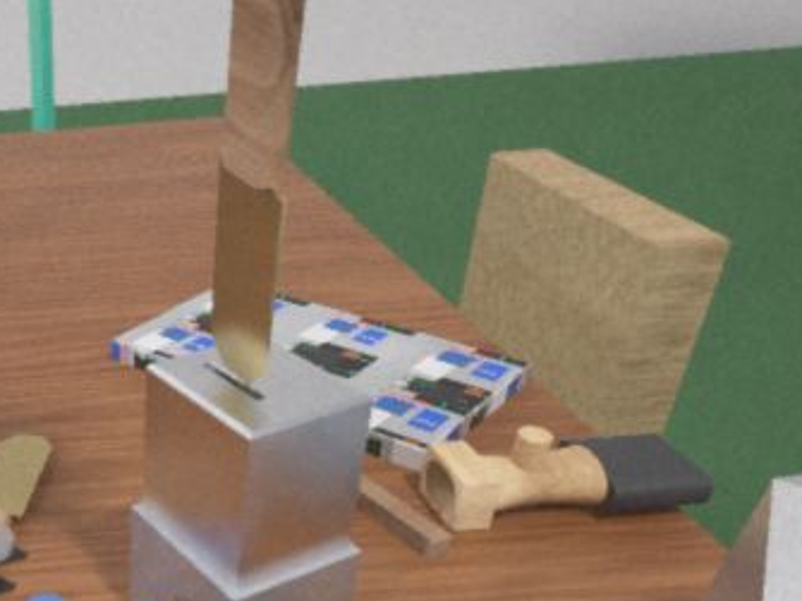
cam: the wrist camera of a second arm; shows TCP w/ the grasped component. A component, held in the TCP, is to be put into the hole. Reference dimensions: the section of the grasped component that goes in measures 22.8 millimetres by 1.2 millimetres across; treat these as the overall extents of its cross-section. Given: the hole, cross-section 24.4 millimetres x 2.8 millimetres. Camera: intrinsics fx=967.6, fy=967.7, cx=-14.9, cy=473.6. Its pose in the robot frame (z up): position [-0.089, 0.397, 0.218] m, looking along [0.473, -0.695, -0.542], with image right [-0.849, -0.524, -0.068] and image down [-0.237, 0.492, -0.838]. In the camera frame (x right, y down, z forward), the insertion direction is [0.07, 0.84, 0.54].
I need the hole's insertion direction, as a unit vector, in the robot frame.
[0.00, 0.00, -1.00]

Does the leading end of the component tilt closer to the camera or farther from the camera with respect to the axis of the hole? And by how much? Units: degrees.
Farther, 15°

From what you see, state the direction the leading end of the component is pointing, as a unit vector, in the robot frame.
[0.08, -0.25, -0.97]

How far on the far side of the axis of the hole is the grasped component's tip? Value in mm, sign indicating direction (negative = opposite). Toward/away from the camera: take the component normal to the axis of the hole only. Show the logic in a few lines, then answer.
Leading end at (235, 374), hole at (232, 380)
Gap along the axis ≈ 2.1 mm
Pushed straight in, it lands at (234, 381)
Its miss has a component of 1.0 px closer to the camera
Scale that way ≈ 1.72 px/mm
Offset = 1.0 / 1.72 = 0.6 mm
=> -0.6

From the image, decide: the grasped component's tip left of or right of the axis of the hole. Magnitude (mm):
Right, 0.5 mm

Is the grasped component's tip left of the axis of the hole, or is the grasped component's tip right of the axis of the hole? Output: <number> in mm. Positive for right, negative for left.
0.5

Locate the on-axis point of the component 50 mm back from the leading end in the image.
(249, 213)

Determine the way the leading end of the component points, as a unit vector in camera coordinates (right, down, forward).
[0.12, 0.67, 0.73]

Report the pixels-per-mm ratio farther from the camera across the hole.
1.7

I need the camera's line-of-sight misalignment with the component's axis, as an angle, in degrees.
48°

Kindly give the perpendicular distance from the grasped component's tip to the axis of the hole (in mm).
0.8 mm
